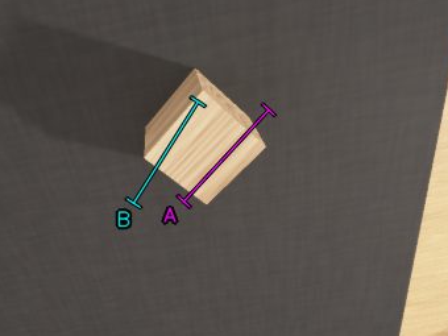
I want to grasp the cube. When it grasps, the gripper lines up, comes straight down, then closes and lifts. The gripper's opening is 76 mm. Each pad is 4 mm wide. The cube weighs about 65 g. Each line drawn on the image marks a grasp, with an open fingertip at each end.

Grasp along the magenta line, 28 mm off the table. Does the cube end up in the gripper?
Yes.
